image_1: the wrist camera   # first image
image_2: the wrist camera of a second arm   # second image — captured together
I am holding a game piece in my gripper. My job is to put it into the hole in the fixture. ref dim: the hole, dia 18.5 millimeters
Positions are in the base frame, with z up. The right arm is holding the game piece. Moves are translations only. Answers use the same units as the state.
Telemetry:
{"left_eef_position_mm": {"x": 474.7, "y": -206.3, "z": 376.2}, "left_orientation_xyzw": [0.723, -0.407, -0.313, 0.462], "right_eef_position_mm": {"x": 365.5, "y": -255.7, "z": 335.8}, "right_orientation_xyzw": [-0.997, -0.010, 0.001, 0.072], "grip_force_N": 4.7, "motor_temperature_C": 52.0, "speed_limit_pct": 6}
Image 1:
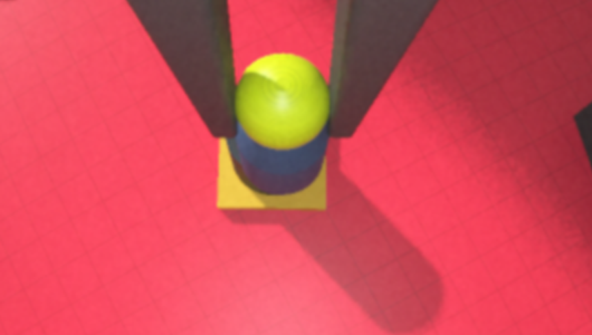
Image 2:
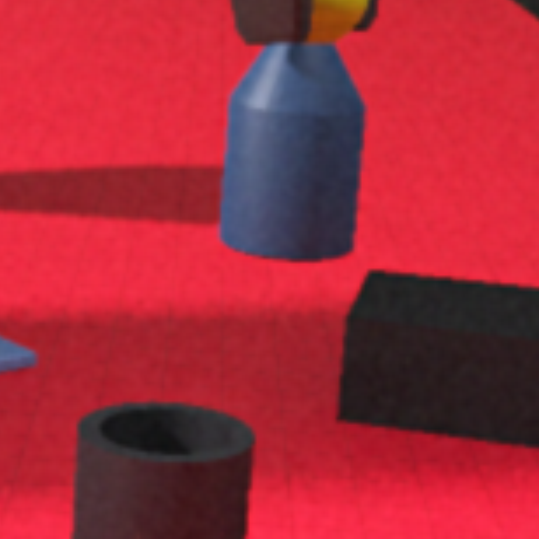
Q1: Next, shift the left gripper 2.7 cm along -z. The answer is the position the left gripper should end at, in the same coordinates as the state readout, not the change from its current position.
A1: {"x": 474.7, "y": -206.3, "z": 349.2}
